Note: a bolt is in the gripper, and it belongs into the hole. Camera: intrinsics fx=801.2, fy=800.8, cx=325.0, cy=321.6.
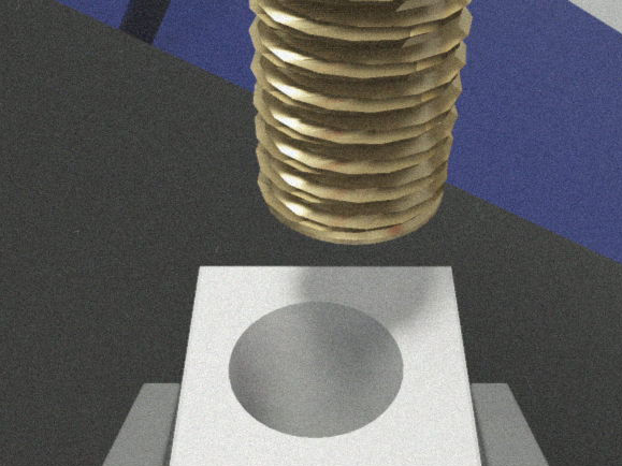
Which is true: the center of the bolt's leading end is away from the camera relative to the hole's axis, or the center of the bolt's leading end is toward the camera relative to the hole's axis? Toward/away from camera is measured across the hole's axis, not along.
Away
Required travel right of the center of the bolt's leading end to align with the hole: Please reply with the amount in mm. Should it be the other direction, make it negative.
-3.8
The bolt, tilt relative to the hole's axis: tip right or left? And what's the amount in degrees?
Left, 1 deg
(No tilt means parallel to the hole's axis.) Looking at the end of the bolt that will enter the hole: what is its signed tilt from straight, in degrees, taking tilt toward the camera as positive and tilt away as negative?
2°
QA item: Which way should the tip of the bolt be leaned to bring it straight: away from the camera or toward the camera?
The tip should be leaned 2° away from the camera.
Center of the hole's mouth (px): (316, 364)
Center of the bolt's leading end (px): (351, 189)
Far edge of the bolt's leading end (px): (350, 142)
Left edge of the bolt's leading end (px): (266, 187)
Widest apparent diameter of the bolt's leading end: 170 px
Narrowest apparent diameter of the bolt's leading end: 102 px
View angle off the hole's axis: 39 deg
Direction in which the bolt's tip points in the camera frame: [-0.02, 0.70, 0.72]
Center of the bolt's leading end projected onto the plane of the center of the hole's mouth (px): (347, 322)
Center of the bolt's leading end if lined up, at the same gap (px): (314, 232)
